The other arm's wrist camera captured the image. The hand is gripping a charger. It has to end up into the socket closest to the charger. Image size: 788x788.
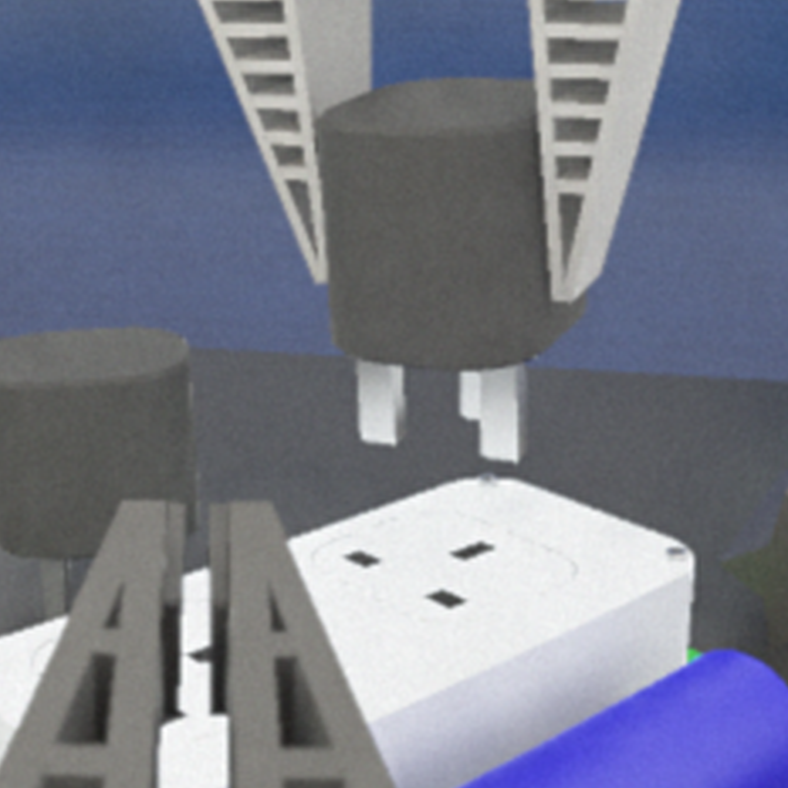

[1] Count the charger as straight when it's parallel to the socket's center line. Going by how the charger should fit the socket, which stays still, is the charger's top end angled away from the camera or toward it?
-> The top end is angled 2 degrees toward the camera.
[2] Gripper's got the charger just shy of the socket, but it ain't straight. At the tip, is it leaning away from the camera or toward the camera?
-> Away
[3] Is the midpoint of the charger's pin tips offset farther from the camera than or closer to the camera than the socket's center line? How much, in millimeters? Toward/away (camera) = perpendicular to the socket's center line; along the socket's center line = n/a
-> 1.8 mm closer
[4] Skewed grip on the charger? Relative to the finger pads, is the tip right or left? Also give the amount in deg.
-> 0°
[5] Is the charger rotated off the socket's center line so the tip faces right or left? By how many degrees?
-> 2° right
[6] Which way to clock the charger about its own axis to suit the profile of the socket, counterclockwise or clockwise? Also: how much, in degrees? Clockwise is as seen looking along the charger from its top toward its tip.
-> 23° clockwise
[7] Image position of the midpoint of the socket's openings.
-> [442, 562]
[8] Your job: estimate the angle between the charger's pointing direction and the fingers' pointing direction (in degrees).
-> 0
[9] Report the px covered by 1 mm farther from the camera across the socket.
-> 2.4
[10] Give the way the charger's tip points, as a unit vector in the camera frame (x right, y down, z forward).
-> [0.07, 0.94, 0.33]
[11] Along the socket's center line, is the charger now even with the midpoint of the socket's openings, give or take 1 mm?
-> no
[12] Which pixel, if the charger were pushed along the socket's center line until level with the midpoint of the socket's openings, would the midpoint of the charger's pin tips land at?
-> [464, 567]
